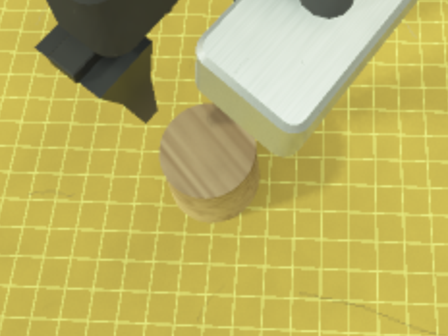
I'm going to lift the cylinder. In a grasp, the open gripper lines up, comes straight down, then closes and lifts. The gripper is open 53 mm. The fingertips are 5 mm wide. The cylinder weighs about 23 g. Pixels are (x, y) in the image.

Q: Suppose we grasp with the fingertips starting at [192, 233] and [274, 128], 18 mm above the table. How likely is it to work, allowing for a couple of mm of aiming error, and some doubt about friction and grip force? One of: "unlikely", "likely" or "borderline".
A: borderline
